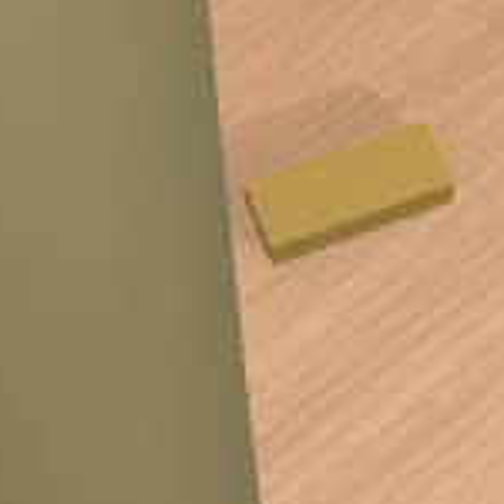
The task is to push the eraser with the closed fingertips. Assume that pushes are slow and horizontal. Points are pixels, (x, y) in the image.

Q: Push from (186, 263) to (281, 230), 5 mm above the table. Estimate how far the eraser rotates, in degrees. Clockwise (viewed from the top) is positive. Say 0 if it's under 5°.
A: 0
